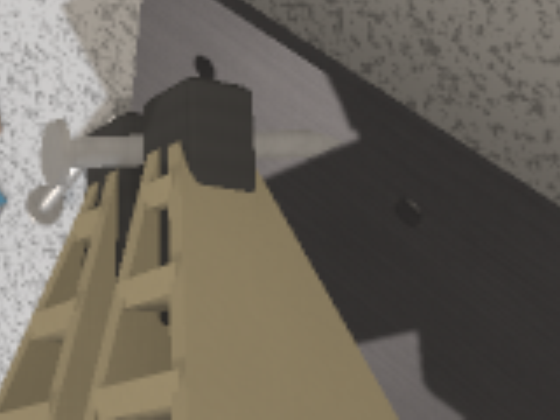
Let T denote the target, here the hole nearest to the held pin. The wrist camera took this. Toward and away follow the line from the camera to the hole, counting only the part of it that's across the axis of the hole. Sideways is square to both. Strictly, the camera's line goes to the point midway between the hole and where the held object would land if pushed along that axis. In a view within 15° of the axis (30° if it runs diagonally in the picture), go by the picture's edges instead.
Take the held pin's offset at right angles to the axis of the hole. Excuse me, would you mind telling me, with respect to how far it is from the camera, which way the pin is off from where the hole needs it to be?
Too near the camera

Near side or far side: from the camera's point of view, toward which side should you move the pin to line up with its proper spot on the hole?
Far side

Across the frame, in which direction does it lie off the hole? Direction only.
left

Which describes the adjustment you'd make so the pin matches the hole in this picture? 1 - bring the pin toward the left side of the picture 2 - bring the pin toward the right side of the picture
2

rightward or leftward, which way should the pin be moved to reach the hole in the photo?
rightward

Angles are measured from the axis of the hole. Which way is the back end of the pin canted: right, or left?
It's canted left.

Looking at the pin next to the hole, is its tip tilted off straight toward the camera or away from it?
Its tip is tilted off away from the camera.
